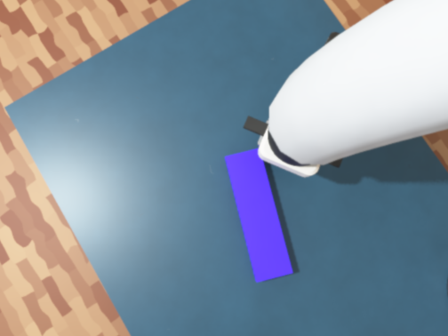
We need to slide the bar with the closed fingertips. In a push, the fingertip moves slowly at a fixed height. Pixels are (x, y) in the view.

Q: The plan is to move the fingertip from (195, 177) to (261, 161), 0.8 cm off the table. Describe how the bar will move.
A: It slides, and turns clockwise by about 35° (seen from above).
